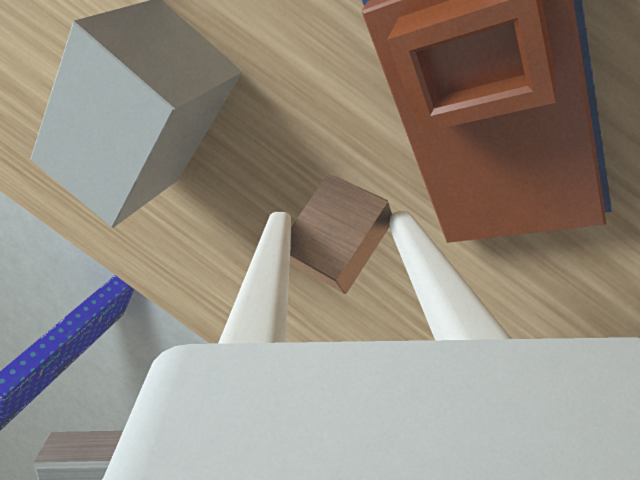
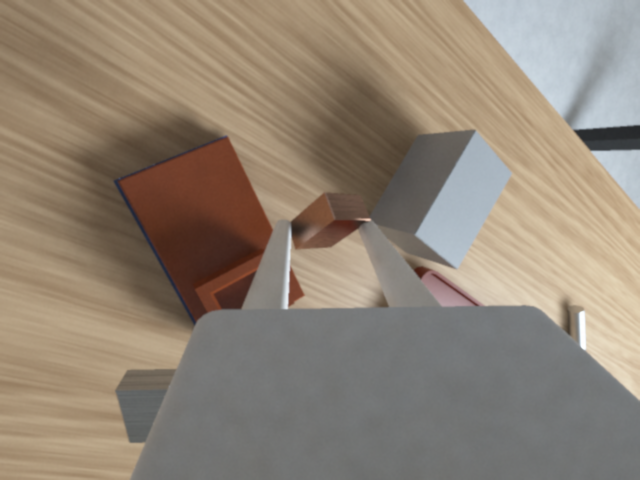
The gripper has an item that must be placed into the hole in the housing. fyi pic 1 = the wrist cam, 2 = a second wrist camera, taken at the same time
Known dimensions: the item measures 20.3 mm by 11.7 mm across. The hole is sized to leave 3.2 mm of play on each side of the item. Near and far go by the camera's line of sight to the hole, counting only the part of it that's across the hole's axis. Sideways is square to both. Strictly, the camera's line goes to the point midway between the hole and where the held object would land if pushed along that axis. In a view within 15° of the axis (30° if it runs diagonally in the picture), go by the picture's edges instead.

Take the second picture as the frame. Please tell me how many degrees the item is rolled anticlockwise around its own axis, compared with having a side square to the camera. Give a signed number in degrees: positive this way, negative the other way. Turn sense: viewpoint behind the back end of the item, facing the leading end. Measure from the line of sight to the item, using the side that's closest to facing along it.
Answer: -26

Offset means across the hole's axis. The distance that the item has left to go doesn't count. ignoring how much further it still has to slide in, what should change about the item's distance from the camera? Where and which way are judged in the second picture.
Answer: make it closer

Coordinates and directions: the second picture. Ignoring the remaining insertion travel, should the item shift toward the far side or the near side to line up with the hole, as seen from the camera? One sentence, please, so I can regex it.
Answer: It should shift toward the near side.

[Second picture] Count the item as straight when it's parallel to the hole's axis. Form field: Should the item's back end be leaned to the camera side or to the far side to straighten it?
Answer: The back end should be leaned 7° to the camera side.

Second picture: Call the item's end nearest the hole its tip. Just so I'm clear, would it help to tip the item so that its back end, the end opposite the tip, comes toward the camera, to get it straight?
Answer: Yes

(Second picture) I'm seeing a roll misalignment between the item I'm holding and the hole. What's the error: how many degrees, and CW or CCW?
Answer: 21° CW

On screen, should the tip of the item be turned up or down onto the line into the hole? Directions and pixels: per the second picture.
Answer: up
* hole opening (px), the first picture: (470, 70)
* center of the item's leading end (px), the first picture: (362, 195)
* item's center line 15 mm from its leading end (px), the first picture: (334, 237)
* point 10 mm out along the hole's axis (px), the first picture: (466, 87)
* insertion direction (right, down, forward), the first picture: [0.30, -0.66, 0.69]
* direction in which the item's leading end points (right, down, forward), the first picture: [0.55, -0.81, 0.20]
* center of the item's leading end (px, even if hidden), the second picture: (309, 236)
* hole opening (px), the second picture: (247, 296)
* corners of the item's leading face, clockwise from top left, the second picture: (287, 225), (321, 225), (329, 247), (295, 249)
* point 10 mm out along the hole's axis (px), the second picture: (251, 300)
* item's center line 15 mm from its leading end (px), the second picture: (330, 220)
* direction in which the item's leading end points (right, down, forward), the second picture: [-0.58, 0.43, 0.69]
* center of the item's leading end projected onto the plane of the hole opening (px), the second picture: (289, 235)
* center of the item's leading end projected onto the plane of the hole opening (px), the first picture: (383, 145)

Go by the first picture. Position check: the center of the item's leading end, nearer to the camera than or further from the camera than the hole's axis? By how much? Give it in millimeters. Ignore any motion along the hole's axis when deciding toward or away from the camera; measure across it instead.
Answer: 32.5 mm further

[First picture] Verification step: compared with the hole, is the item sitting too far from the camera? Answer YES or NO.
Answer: YES
